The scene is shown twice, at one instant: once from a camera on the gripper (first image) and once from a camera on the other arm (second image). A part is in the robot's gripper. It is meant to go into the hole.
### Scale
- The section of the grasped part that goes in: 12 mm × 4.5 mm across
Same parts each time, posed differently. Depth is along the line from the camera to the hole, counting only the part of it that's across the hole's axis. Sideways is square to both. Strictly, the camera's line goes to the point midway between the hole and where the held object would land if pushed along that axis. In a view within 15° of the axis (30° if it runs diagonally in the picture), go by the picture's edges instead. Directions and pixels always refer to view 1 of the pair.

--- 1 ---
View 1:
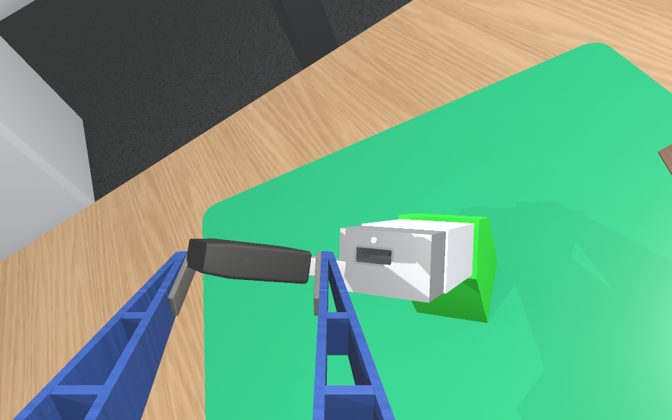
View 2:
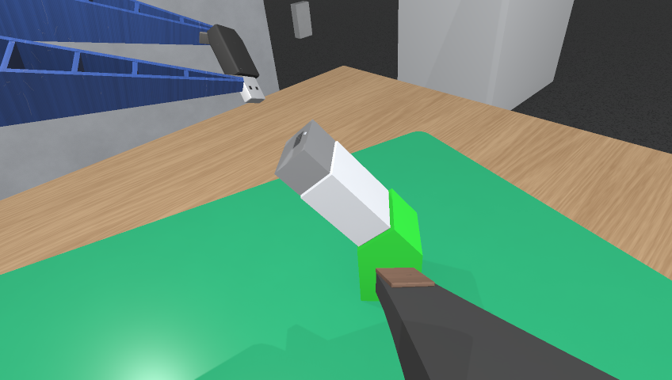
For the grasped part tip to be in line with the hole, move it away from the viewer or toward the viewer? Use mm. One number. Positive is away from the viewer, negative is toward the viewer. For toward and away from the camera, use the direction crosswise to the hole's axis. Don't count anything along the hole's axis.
0.1

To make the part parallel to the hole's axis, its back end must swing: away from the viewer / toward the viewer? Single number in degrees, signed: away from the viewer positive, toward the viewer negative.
-26.7

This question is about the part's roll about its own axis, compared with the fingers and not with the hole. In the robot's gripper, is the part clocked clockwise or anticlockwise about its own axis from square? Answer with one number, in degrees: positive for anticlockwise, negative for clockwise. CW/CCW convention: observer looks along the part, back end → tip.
-13.6
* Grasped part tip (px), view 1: (333, 267)
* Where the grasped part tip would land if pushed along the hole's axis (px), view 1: (374, 256)

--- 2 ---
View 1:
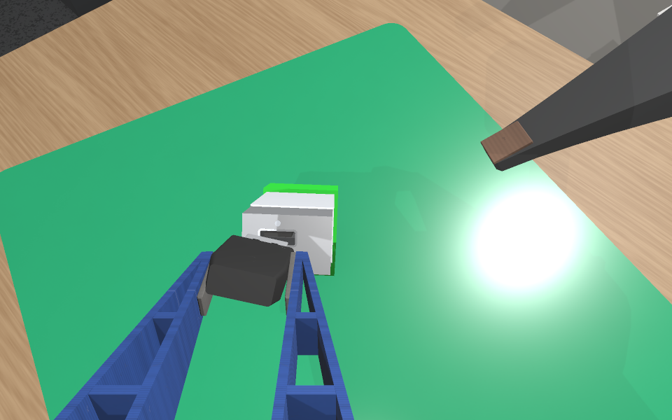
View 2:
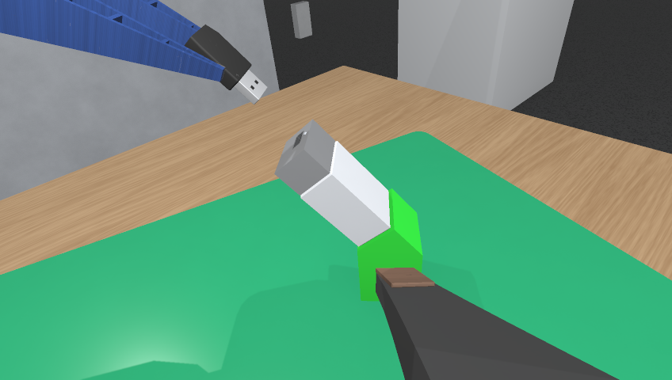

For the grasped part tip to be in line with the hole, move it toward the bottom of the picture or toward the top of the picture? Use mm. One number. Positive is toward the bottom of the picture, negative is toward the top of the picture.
3.9

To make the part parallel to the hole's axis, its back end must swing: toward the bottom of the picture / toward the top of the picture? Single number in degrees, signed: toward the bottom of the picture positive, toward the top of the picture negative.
-0.2

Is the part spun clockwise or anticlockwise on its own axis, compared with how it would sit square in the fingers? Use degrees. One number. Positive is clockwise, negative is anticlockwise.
12.9
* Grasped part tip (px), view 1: (266, 245)
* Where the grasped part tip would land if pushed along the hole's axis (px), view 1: (278, 227)

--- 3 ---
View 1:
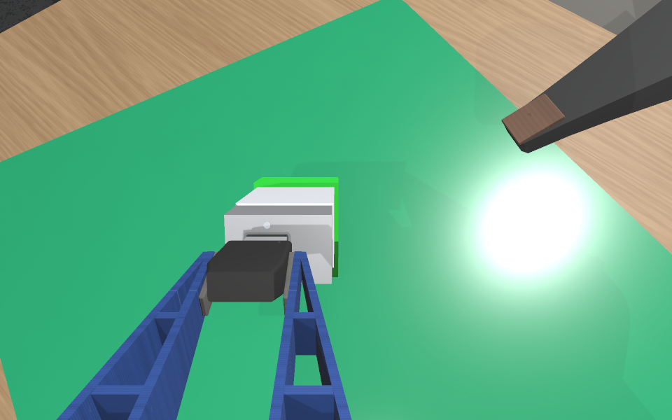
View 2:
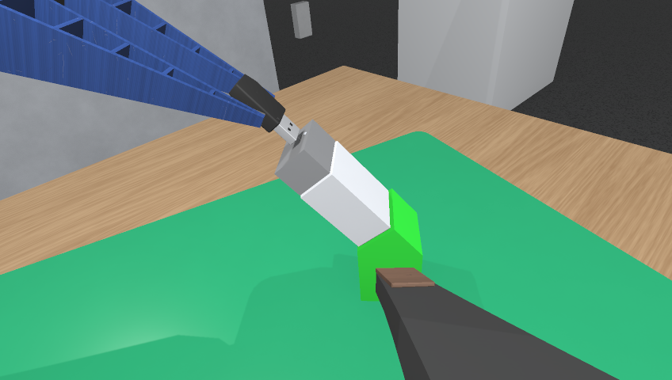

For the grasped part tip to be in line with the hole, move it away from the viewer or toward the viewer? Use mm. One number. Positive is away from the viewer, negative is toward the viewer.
0.0

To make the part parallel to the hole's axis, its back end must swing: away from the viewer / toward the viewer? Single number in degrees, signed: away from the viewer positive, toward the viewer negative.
0.0

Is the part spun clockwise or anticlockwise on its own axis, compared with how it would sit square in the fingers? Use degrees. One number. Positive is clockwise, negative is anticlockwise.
0.0
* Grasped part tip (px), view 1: (266, 244)
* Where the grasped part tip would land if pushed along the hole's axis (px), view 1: (267, 242)

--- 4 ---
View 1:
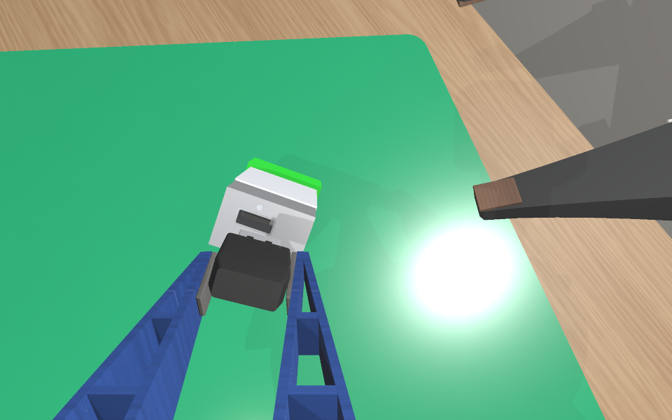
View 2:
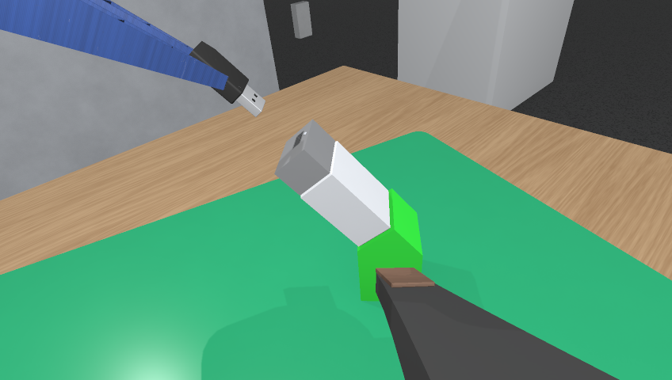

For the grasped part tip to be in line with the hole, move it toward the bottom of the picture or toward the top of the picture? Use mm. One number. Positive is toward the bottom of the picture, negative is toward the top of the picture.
-0.7

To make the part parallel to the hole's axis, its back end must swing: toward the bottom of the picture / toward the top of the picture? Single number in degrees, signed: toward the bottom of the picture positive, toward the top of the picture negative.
-1.2

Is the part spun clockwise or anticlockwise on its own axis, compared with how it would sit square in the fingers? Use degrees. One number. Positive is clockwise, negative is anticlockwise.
17.3
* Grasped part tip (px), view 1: (258, 241)
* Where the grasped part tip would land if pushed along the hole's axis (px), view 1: (267, 223)

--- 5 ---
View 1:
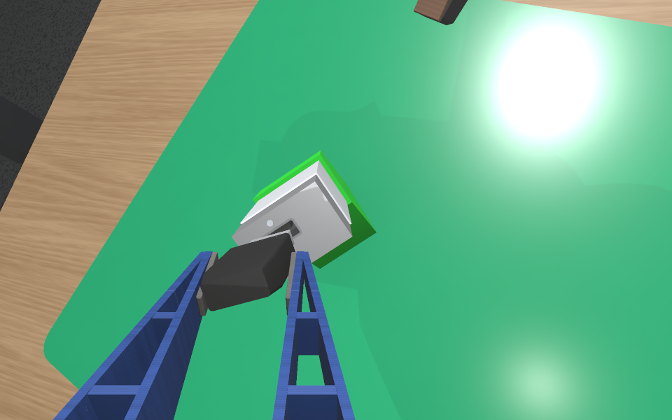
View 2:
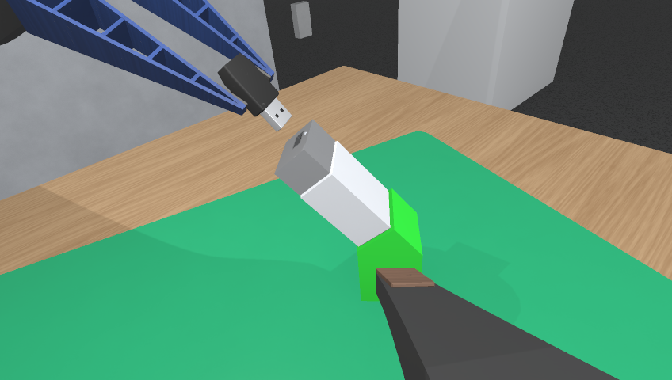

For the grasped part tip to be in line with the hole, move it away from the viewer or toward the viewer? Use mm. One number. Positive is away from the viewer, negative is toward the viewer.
0.8

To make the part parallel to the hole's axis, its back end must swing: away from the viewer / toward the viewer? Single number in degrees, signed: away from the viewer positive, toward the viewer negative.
-2.6

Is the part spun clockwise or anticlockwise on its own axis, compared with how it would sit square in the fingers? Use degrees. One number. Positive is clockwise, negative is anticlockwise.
-17.0
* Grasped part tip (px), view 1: (273, 241)
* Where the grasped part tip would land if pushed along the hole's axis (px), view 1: (276, 232)

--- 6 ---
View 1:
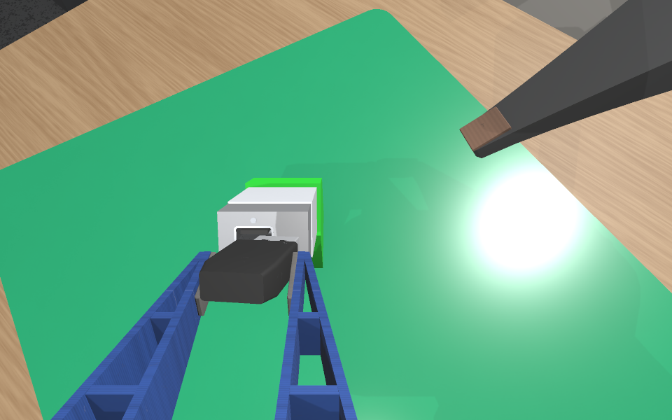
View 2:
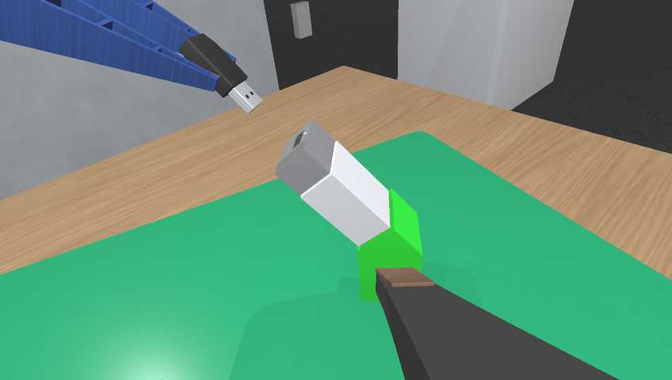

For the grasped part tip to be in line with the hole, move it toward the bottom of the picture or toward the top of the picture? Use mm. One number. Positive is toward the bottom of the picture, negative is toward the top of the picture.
3.9

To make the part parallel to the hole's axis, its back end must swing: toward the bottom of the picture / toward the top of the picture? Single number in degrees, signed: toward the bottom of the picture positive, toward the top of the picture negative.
-0.3

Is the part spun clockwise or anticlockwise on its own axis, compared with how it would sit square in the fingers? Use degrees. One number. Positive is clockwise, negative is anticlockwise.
0.0
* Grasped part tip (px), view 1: (279, 243)
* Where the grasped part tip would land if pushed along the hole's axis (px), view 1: (288, 224)
